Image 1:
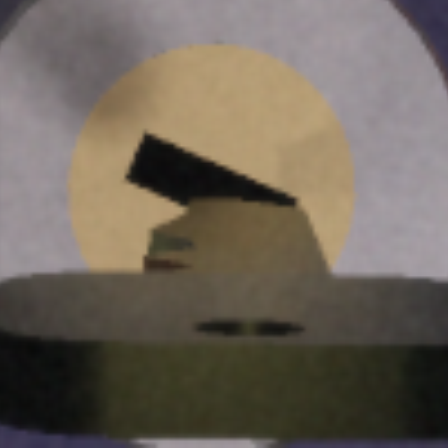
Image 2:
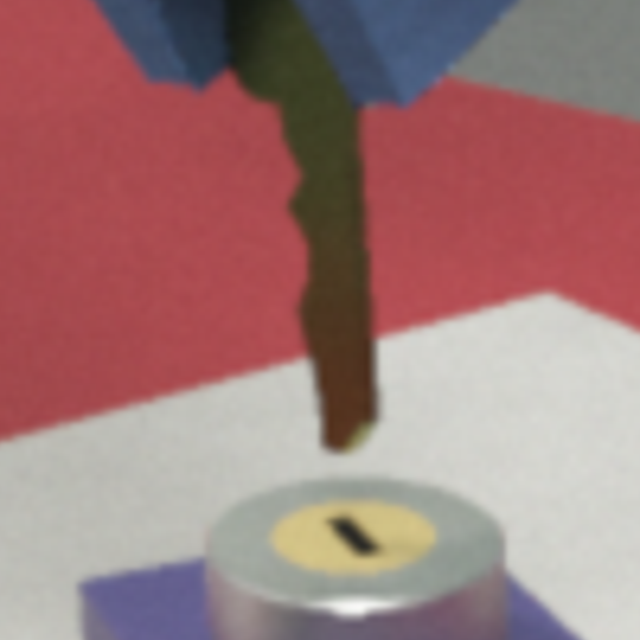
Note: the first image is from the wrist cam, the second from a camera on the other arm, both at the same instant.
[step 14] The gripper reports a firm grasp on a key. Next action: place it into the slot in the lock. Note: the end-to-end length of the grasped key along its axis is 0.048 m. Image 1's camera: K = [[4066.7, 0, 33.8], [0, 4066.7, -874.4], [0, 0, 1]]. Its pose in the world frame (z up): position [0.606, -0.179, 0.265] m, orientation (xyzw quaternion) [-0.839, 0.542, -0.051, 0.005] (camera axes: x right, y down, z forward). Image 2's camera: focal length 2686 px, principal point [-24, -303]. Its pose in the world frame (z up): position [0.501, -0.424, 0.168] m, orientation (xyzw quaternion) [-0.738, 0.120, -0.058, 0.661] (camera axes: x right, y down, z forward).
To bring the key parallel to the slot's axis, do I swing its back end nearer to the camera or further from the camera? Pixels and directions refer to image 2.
nearer
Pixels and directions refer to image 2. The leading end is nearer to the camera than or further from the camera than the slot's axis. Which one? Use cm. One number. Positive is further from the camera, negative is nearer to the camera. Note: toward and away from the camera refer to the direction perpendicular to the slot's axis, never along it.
0.0
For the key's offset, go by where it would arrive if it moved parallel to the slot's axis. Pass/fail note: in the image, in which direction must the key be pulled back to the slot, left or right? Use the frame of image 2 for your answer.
Right
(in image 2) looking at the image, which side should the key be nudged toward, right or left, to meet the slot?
right
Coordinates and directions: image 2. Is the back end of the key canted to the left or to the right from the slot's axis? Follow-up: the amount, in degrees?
1° left
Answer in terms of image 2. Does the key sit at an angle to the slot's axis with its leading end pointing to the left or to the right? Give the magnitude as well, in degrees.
1° right
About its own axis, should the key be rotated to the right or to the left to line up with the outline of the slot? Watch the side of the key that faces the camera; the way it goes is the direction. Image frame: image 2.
left
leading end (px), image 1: [216, 224]
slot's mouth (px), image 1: [211, 189]
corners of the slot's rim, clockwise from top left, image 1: [144, 131], [299, 199], [279, 248], [123, 179]
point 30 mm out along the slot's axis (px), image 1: [301, 333]
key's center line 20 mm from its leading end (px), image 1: [228, 282]
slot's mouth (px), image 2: [353, 536]
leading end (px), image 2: [341, 450]
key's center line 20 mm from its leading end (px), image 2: [324, 217]
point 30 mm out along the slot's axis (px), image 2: [333, 198]
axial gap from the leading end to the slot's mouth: 0.8 cm
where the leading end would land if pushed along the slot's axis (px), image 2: [346, 534]
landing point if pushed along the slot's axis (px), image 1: [196, 192]
